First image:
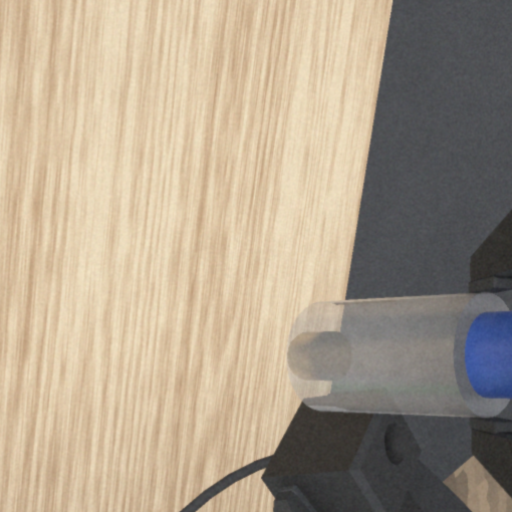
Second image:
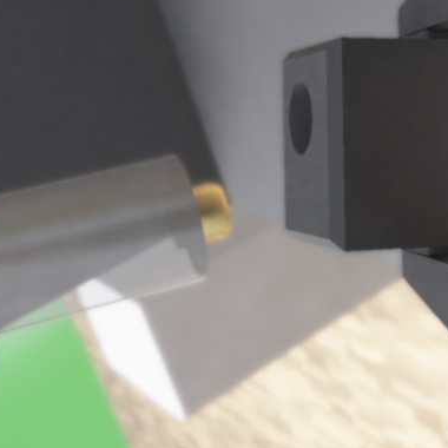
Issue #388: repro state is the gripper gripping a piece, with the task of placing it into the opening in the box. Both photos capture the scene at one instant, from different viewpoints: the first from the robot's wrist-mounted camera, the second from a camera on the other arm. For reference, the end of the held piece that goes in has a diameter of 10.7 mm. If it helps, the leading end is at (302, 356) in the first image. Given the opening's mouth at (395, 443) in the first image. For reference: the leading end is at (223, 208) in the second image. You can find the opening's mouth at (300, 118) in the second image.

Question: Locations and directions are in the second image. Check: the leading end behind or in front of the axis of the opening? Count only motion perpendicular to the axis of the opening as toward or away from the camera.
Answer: behind
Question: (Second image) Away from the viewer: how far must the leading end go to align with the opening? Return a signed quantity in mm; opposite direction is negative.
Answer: -43.6
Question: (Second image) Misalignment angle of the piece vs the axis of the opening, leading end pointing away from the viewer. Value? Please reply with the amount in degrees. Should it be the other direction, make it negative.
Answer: -0.9
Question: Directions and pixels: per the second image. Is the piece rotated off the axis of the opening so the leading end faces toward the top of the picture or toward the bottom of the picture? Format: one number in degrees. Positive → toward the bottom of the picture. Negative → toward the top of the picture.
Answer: -11.8
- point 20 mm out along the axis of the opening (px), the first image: (464, 436)
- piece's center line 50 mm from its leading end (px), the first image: (496, 355)
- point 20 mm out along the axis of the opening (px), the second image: (167, 118)
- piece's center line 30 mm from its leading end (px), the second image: (62, 248)
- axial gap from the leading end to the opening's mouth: 1.3 mm
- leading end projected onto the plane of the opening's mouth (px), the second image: (229, 208)
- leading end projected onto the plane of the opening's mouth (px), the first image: (297, 357)
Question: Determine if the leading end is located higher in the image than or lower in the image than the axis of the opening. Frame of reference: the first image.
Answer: higher
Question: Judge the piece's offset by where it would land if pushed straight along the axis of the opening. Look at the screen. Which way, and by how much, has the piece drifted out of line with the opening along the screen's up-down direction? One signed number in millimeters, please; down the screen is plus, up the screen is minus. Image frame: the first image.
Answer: -23.5 mm
